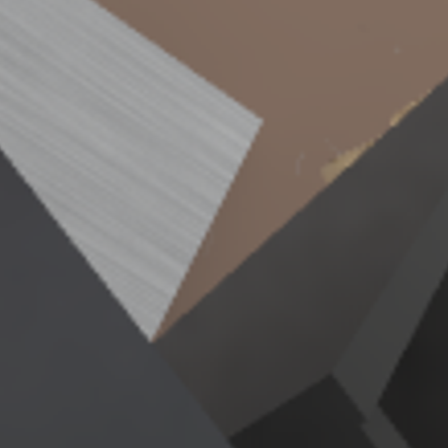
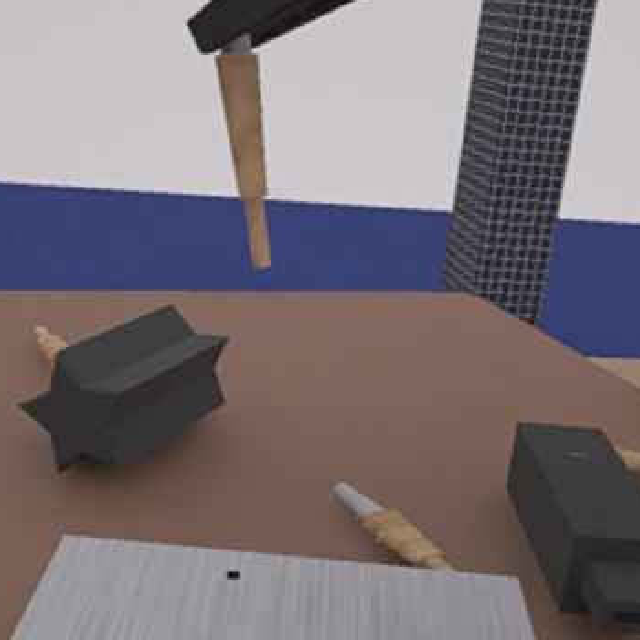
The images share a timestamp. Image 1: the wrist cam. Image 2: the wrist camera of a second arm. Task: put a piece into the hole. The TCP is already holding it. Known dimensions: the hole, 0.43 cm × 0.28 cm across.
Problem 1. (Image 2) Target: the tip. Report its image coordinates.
(262,266)
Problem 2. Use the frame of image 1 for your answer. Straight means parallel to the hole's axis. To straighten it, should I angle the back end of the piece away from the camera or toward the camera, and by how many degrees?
Toward the camera, 14 degrees
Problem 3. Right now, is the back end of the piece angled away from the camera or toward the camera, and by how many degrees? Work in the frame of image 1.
Away from the camera, 14 degrees
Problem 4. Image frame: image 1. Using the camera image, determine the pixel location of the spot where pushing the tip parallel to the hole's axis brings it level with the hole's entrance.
(74,304)
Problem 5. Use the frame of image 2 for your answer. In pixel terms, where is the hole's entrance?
(232,575)
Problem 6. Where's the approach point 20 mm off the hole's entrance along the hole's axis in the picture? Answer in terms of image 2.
(239,483)
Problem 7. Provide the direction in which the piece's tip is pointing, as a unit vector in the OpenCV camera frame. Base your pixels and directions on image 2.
[0.11, 0.94, 0.33]
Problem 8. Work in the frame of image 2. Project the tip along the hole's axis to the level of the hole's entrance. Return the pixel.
(240,577)
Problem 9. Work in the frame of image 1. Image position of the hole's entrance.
(85,297)
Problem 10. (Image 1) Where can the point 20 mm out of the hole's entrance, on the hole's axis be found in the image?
(158,261)
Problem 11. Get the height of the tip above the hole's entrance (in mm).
61.8 mm
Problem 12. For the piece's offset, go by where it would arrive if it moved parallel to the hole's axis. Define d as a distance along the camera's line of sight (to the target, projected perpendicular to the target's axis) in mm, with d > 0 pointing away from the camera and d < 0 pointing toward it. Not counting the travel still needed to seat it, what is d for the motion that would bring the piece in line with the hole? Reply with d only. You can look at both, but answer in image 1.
1.7
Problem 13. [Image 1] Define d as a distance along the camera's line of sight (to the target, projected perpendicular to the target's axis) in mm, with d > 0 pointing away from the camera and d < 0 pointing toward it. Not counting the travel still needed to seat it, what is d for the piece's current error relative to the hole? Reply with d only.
-1.7
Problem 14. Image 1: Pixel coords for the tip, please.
(334,180)
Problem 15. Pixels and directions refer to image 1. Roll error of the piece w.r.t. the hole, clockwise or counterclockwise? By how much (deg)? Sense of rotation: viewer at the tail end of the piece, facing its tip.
Can't tell exactly from this view: somewhere between 37° clockwise and 7° clockwise. I'd look again from closer, or from another side.
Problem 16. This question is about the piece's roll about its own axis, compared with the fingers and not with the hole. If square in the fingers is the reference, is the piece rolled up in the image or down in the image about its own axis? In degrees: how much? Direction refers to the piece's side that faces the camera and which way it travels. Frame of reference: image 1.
Can't tell exactly from this view: somewhere between 18° up and 11° down. I'd look again from closer, or from another side.
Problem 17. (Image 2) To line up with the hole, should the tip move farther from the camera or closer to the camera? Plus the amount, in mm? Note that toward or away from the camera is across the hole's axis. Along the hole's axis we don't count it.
Farther, 0.8 mm
